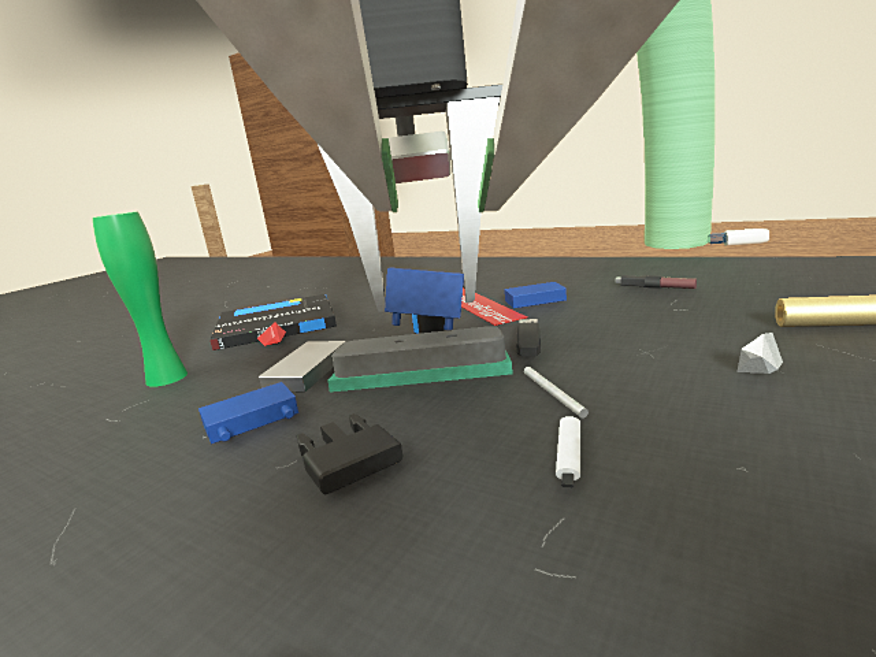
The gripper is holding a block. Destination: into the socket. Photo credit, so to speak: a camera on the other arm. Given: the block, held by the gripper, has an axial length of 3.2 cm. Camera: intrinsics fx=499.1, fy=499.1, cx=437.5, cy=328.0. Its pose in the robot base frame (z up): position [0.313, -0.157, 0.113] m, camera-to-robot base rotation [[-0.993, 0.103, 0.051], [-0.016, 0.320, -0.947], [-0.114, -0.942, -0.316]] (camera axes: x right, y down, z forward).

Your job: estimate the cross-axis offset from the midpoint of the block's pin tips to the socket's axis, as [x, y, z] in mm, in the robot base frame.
[-0.9, -4.2, -0.6]
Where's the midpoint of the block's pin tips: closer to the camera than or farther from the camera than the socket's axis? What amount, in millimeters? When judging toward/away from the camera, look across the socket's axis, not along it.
Hard to tell from this view: somewhere between 12 mm closer and 6 mm farther. A closer look or another angle would help.
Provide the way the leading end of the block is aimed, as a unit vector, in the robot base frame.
[0.19, 0.16, -0.97]
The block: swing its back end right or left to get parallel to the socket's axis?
Left
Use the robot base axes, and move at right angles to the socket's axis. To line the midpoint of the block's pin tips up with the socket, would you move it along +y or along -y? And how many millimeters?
Unclear from this view: probably between 17 mm -y and 0 mm. I'd look again from closer, or from another side.
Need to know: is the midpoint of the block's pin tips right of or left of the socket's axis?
Left
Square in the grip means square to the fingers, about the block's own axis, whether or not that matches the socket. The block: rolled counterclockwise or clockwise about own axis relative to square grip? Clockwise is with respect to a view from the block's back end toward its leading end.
Clockwise
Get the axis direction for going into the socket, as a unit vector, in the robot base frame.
[0.00, 0.15, -0.99]
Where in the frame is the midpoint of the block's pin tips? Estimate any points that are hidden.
(422, 327)
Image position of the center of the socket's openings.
(425, 338)
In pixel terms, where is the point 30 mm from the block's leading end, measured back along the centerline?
(426, 275)
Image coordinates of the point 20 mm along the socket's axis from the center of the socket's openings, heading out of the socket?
(421, 304)
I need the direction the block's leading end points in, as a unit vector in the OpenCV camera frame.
[-0.08, 0.98, 0.17]
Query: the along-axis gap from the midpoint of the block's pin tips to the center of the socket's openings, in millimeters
7 mm
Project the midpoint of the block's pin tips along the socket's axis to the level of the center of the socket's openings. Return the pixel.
(423, 340)
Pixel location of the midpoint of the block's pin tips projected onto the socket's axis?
(424, 326)
